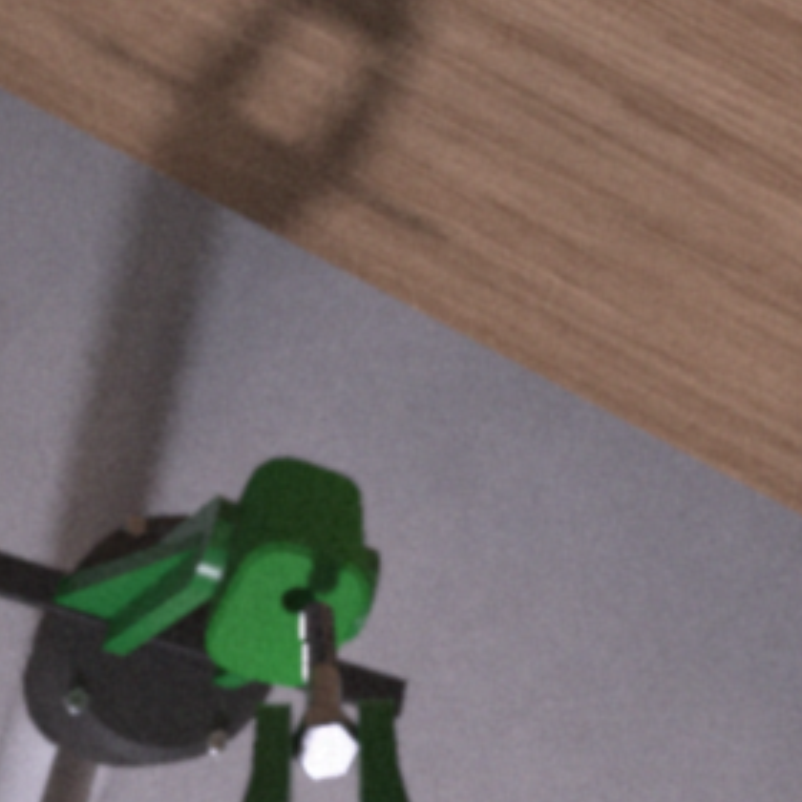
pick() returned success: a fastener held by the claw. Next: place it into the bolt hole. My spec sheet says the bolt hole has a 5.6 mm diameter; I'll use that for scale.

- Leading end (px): [318, 614]
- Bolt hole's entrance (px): [298, 600]
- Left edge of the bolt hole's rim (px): [280, 600]
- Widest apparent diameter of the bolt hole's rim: 36 px
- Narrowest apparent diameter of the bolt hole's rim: 28 px
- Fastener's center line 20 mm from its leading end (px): [322, 694]
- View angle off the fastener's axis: 31°
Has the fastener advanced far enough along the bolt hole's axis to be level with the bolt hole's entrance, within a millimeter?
No
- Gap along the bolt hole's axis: 4.2 mm
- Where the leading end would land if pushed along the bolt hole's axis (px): [318, 595]
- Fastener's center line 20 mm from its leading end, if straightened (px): [318, 718]
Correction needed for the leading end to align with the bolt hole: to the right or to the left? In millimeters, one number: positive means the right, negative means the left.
-3.1
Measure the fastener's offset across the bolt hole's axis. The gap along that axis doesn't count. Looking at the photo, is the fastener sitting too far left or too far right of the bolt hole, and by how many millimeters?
Too far right, 3.1 mm
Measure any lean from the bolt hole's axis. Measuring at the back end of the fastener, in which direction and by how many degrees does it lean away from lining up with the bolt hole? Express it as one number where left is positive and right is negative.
-2°
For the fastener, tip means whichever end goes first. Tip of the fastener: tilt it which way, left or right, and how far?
2° to the right
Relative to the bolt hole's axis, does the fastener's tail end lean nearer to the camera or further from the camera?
Nearer
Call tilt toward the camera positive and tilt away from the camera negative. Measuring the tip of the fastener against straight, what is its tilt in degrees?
-11°
